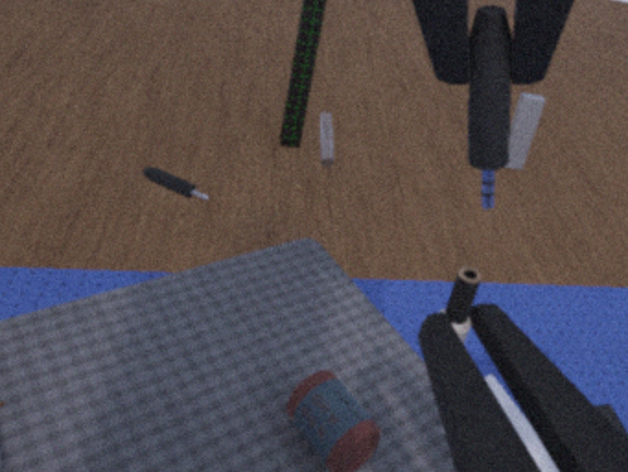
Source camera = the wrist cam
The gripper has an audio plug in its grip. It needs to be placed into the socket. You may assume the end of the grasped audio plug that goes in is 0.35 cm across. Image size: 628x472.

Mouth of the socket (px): (470, 274)
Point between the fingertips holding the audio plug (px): (489, 76)
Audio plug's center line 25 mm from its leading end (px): (489, 121)
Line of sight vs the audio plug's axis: 56°
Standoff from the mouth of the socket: 22.2 mm
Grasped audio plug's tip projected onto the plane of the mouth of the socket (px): (465, 272)
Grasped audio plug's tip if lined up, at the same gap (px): (492, 208)
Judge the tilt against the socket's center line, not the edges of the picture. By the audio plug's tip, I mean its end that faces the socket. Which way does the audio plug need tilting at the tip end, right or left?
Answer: Left
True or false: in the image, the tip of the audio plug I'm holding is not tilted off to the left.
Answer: True
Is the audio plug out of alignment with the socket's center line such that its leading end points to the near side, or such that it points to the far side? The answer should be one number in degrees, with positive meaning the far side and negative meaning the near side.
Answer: 4
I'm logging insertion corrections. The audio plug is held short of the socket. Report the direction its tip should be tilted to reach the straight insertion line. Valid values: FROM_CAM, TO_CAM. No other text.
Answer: TO_CAM
